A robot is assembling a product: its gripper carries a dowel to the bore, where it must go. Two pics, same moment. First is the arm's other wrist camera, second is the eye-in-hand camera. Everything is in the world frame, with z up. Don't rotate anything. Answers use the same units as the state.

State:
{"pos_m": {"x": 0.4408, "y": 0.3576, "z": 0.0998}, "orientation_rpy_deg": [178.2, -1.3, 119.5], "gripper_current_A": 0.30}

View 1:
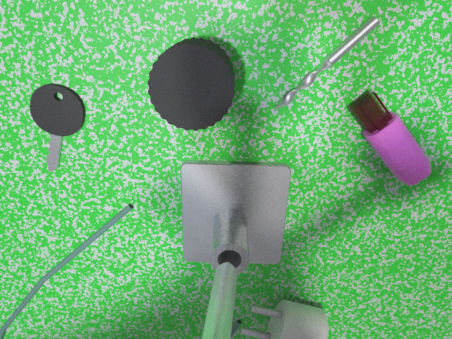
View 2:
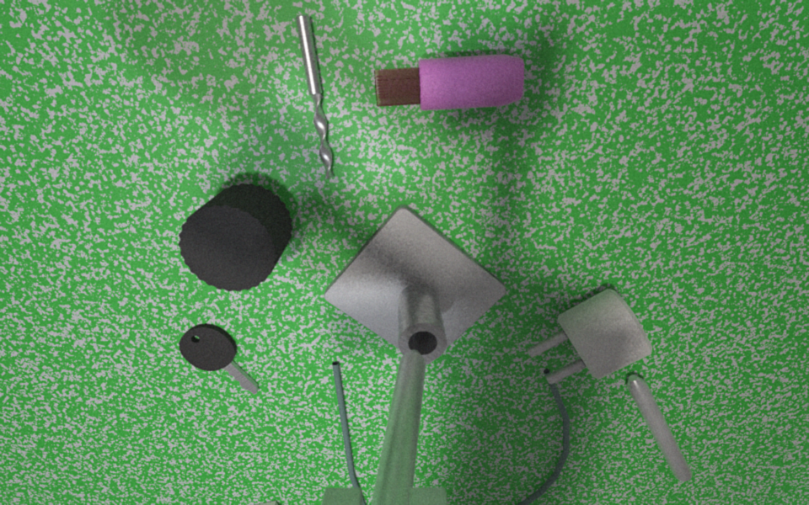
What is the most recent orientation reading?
[178.2, -1.3, 119.5]
